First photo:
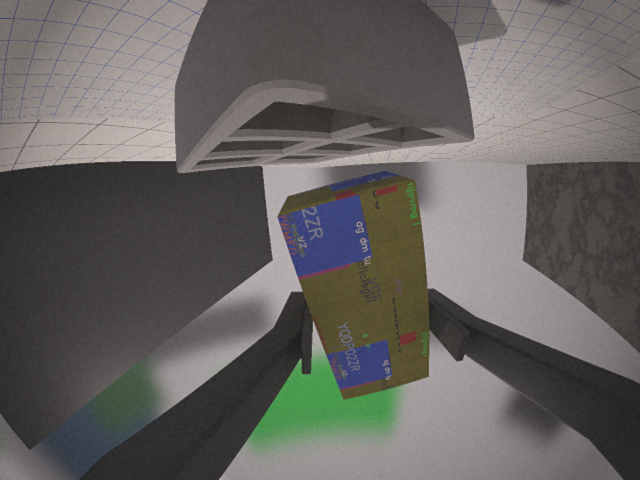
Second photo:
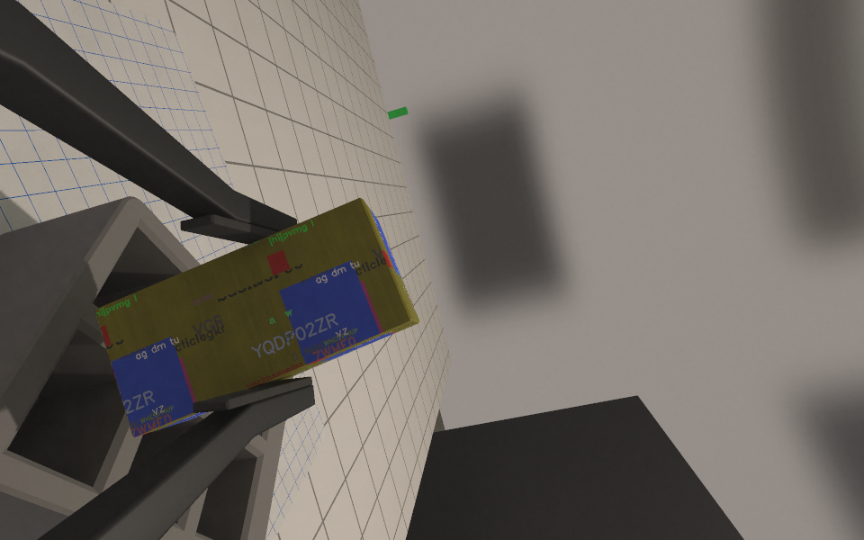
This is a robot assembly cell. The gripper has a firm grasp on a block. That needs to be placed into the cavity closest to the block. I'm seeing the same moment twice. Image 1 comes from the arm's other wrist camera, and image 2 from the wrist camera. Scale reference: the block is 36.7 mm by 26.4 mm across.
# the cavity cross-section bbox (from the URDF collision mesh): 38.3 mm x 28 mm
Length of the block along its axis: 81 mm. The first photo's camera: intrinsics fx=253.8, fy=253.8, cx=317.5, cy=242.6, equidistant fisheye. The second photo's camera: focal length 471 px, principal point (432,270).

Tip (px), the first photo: (340,187)
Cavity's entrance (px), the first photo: (312,125)
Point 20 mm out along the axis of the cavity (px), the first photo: (318,191)
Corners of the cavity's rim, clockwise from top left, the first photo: (235,135), (278,105), (390,123), (331,137)
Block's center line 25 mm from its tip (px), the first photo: (358,261)
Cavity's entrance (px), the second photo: (90,404)
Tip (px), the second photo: (144,369)
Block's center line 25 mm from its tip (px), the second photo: (221,336)
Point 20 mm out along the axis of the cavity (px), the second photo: (147,392)
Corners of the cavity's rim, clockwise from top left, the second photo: (83,327), (146,373), (98,486), (13,448)
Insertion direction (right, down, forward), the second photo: [-0.96, 0.23, 0.16]
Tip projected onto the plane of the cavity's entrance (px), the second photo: (89,382)
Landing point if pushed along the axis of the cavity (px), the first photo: (335,124)

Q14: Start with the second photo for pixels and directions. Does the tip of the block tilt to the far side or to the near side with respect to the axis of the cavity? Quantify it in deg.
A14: 8° to the near side

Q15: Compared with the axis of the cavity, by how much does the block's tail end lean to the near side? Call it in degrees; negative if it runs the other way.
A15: -8

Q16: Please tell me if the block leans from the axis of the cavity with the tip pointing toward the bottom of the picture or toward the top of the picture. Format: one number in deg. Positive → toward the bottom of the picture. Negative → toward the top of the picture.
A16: 10

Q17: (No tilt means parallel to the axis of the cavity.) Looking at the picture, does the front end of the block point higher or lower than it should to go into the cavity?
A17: lower

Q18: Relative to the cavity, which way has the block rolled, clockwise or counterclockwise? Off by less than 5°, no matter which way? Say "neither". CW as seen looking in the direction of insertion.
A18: Counterclockwise

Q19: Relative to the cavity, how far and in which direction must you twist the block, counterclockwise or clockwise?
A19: Twist it 37° clockwise.

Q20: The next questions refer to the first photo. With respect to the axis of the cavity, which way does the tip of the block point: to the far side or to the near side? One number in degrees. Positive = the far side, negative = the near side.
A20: -8

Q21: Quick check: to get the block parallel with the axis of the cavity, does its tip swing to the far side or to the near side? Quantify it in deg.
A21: 8° to the far side

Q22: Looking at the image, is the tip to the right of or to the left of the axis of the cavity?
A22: Right

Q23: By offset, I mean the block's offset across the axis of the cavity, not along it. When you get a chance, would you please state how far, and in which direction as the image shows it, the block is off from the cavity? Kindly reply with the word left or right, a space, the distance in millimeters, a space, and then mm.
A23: right 7 mm
